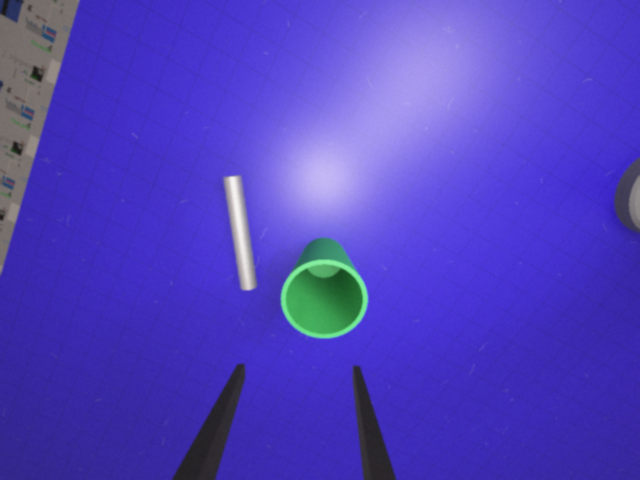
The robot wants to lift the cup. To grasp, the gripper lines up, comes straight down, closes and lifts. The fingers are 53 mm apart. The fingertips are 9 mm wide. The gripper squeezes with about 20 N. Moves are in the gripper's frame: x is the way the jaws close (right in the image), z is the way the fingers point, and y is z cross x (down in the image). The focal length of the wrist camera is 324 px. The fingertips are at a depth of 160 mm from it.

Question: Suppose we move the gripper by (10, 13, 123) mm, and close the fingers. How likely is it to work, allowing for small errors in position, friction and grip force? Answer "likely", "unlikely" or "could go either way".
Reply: unlikely

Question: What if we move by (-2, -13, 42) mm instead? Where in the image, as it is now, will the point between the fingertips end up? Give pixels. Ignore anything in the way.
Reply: (300, 306)

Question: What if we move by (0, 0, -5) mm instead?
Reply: (298, 377)
